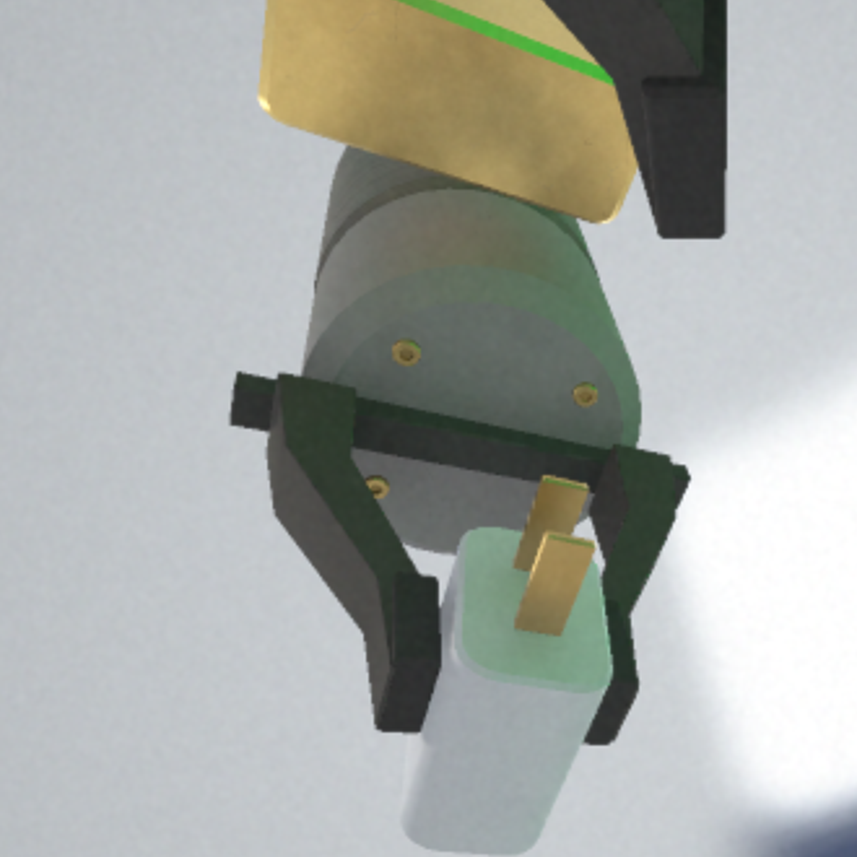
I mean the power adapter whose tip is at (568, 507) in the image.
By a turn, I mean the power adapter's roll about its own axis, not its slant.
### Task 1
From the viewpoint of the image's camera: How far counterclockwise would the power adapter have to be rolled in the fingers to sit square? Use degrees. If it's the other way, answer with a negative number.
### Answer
5
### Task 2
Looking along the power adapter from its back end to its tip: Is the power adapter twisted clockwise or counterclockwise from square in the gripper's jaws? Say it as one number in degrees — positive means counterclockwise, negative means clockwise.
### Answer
5
